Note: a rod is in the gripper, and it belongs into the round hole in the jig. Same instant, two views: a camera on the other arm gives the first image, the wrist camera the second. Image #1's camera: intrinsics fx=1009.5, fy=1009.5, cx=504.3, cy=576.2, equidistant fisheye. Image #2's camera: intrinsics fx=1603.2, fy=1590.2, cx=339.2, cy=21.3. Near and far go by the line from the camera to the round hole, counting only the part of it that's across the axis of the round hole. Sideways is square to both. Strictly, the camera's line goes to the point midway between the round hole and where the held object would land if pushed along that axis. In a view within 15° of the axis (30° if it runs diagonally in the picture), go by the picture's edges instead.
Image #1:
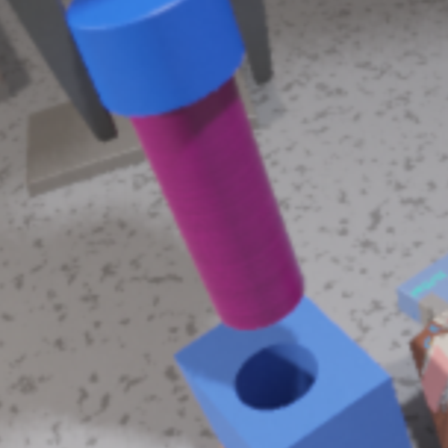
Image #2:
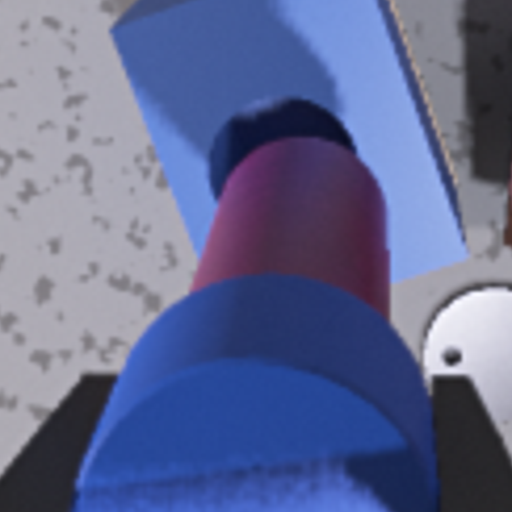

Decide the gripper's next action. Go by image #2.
Shift the rod 4 mm left and 2 mm away from the camera. Then push it straight in.
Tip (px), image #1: [262, 300]
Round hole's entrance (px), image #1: [275, 376]
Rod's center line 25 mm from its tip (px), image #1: [233, 229]
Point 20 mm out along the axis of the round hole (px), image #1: [254, 327]
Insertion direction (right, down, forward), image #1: [0.10, 0.47, 0.88]
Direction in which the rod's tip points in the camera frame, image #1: [0.10, 0.47, 0.88]
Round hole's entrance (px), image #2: [284, 170]
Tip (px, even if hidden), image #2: [304, 214]
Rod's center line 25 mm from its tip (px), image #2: [295, 272]
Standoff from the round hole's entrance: 27 mm
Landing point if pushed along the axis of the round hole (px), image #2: [311, 165]
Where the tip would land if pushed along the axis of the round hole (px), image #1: [290, 368]

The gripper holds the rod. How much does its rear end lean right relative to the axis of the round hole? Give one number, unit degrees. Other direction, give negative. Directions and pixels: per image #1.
0

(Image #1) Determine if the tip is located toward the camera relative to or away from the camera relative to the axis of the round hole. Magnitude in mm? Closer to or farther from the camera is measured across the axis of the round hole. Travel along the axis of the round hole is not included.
Away, 1 mm

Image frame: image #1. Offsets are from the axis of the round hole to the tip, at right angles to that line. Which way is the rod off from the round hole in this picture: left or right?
right

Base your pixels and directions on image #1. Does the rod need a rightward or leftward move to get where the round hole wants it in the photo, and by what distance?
Leftward, 4 mm
